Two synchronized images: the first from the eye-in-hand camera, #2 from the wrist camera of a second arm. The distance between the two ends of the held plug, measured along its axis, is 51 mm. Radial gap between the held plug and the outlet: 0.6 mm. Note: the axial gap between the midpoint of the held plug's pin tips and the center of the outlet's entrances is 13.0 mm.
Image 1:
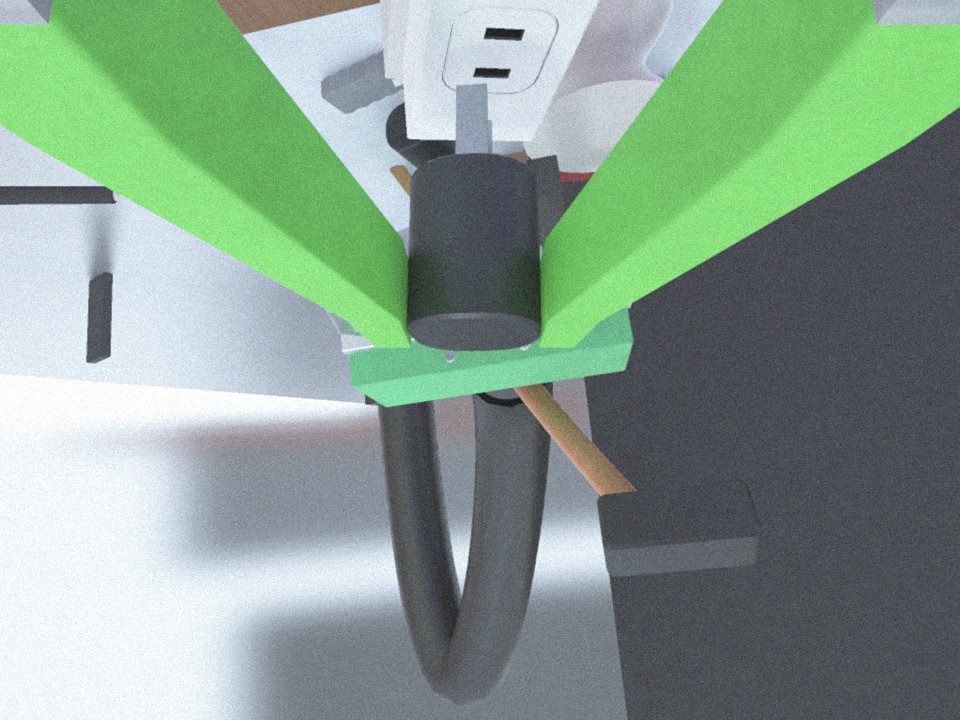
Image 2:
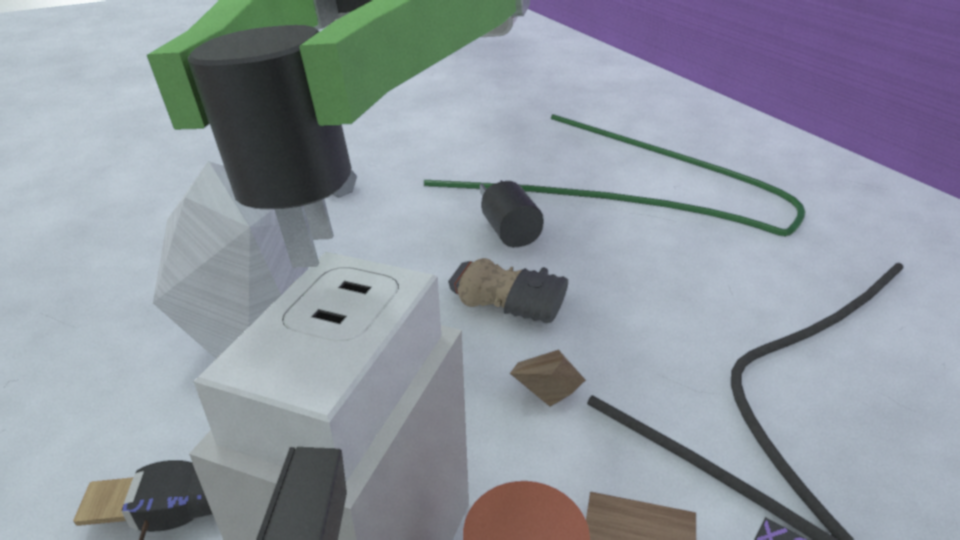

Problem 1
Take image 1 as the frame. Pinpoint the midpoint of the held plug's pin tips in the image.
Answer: (475, 104)
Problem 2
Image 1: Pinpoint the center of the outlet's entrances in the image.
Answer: (497, 54)
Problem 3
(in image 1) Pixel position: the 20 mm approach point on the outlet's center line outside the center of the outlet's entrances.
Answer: (506, 136)
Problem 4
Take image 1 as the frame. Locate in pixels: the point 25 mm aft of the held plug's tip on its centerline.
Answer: (474, 213)
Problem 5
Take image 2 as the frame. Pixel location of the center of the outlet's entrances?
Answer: (342, 301)
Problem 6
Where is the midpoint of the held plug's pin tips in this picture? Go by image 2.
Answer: (314, 252)
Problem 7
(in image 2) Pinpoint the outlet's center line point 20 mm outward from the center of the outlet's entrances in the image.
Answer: (330, 234)
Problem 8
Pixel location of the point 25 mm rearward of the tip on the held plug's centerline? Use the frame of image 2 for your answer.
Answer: (287, 158)
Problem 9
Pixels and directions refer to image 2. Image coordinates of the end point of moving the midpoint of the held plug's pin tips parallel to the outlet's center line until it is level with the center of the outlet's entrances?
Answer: (322, 294)
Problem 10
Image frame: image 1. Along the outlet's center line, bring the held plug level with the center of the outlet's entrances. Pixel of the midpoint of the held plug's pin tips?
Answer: (469, 50)
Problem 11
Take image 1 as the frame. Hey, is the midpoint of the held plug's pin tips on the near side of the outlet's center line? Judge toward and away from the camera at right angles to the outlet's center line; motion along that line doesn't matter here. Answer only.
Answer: yes
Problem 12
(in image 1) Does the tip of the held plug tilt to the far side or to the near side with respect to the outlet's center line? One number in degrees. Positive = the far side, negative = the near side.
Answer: +1.3
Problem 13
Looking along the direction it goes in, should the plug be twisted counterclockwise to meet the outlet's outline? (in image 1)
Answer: No.
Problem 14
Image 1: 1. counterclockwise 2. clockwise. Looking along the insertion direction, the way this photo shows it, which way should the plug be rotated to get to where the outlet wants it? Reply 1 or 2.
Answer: 2
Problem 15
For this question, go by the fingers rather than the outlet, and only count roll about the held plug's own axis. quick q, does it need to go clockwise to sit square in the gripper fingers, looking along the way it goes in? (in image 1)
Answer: yes
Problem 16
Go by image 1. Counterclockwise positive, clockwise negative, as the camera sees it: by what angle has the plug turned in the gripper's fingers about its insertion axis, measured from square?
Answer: 5.3°
